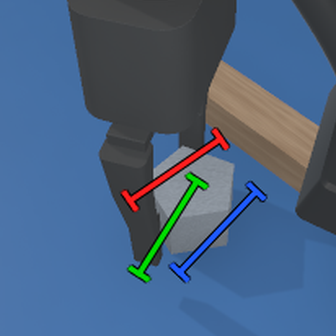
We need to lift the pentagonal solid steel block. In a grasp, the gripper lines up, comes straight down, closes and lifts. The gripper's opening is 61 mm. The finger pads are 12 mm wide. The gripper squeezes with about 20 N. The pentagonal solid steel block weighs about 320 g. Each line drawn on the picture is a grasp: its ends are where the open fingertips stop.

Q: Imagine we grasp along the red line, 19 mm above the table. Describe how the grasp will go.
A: It's held firmly, and lifts cleanly.
